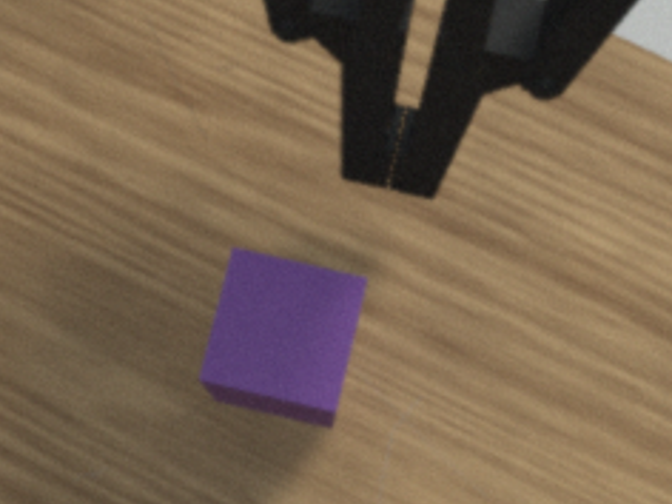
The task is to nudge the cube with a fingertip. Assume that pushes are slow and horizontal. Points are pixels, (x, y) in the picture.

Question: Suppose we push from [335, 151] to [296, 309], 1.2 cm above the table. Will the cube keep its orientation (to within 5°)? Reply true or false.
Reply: true
